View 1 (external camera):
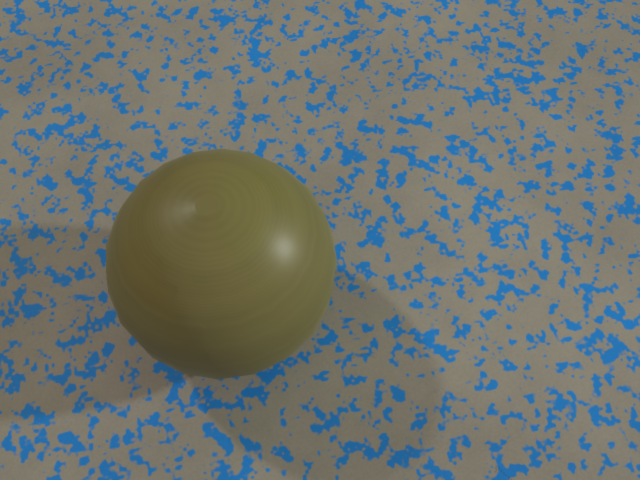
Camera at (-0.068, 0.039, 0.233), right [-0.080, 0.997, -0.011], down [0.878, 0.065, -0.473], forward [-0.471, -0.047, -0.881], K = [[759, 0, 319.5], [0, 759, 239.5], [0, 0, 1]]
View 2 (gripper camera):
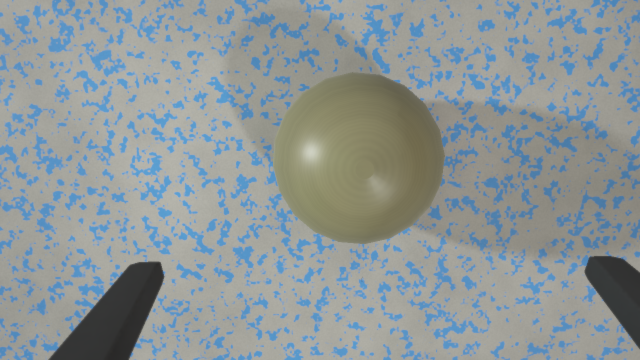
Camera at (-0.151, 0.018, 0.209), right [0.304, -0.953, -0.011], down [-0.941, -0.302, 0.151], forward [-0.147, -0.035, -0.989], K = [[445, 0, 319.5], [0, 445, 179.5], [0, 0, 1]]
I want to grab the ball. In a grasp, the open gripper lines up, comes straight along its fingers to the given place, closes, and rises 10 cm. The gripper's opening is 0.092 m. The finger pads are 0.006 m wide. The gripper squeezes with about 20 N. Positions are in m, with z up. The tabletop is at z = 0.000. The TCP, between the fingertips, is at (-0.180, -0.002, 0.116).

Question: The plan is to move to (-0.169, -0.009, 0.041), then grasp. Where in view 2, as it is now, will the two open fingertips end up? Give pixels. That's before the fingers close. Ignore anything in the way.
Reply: (257, 179) and (498, 175)

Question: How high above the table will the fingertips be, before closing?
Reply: 0.041 m

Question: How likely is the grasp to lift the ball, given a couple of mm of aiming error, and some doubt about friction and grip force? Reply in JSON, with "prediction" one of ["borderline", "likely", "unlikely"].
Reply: {"prediction": "likely"}

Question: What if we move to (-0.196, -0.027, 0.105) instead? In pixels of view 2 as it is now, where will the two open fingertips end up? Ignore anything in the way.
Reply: (258, 340) and (627, 337)

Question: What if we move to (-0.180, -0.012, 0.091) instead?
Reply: (231, 248) and (568, 244)
